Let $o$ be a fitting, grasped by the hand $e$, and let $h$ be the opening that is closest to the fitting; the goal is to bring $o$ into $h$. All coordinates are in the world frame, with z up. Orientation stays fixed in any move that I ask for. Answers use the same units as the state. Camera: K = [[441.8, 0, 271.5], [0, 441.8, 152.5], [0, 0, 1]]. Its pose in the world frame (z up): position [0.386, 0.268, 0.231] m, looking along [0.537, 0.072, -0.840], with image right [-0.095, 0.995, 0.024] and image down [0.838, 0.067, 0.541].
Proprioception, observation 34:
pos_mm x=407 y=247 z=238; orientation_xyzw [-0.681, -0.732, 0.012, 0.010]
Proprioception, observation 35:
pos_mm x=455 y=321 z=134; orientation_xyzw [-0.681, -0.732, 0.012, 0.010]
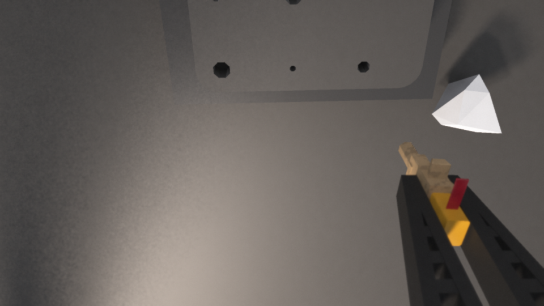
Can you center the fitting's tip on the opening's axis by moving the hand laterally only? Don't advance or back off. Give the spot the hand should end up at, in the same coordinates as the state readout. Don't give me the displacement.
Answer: x=455 y=321 z=134

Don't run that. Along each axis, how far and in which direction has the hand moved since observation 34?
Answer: x=48 y=74 z=-104

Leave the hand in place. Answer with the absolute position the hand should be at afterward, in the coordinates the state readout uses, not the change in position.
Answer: x=455 y=321 z=134

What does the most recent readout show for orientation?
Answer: [-0.681, -0.732, 0.012, 0.010]
